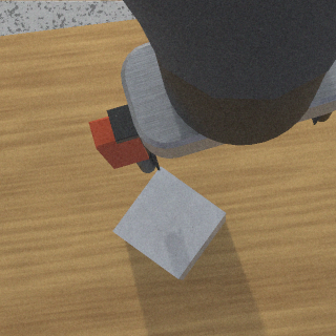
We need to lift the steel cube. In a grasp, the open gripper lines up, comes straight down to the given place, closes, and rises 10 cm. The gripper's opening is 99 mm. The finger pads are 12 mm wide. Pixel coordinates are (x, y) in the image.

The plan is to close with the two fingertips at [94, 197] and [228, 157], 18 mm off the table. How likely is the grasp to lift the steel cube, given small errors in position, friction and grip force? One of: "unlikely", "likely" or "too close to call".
unlikely
